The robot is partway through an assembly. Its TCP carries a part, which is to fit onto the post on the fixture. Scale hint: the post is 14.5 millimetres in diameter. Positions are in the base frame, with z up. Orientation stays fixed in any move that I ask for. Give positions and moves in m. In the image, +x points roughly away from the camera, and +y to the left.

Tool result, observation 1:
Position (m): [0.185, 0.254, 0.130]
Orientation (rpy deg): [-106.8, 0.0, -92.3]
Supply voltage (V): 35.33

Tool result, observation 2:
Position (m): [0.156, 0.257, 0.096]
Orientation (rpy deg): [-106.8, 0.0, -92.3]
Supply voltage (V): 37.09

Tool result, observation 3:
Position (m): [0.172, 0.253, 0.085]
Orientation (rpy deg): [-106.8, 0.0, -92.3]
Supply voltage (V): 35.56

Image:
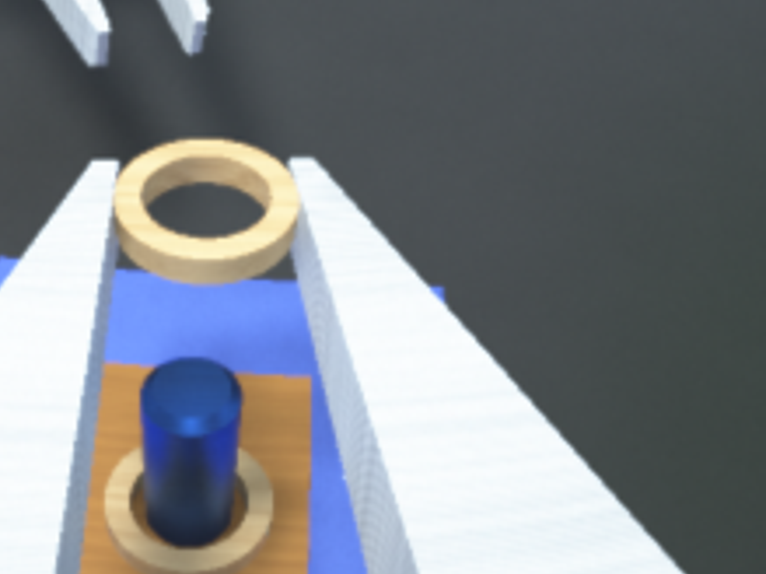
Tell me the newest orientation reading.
[-106.8, 0.0, -92.3]
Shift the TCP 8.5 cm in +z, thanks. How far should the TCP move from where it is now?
[0.000, 0.000, 0.085]
